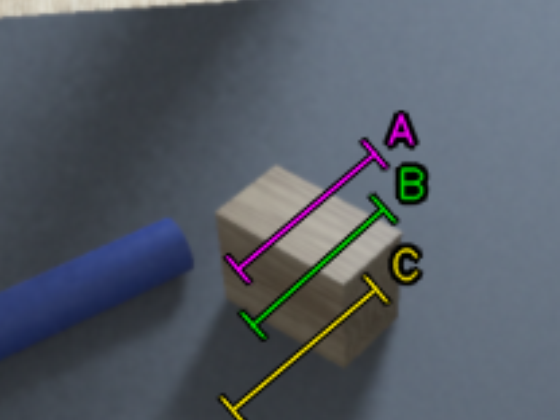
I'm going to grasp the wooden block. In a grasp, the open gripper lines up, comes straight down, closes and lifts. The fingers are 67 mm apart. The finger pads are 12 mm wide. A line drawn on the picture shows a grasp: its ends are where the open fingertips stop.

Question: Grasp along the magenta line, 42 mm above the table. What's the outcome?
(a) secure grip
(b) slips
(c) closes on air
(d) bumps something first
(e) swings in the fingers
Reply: c
